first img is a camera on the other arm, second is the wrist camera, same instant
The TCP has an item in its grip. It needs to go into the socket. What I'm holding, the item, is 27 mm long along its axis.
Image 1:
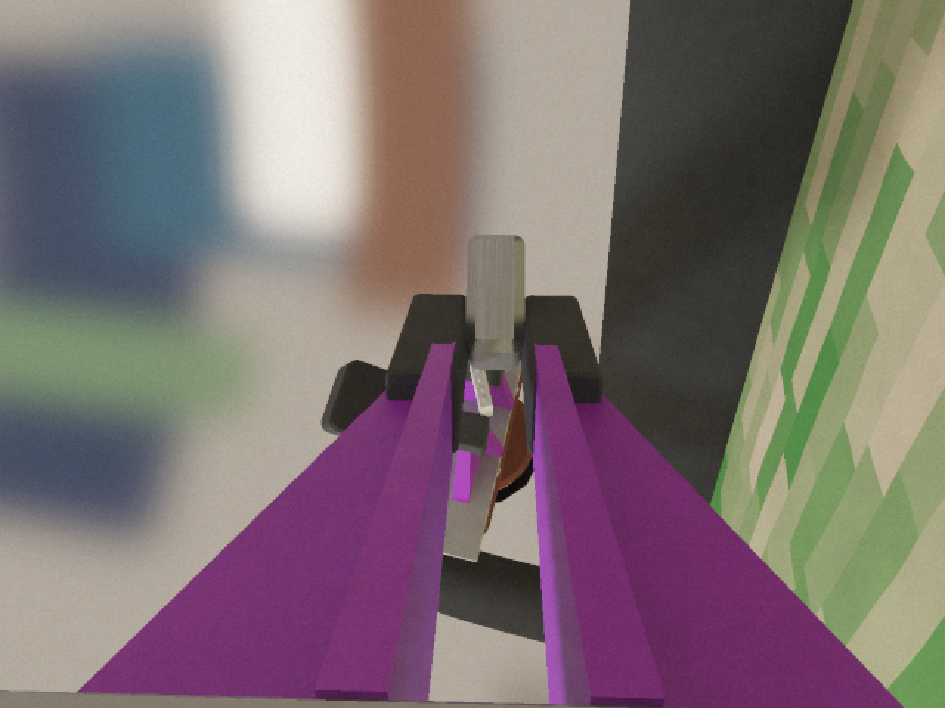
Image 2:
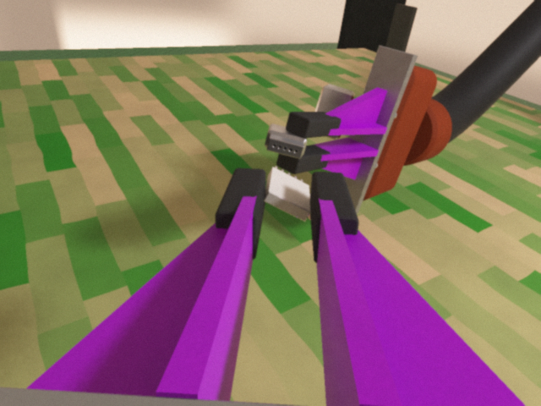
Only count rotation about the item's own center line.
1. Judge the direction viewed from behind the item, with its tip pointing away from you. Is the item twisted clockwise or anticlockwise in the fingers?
clockwise
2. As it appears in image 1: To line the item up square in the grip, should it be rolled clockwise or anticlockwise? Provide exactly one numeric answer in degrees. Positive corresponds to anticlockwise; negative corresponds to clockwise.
-26
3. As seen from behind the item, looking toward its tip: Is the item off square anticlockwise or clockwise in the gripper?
clockwise
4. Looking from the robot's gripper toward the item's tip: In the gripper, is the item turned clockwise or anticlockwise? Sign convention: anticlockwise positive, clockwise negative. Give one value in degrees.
-26
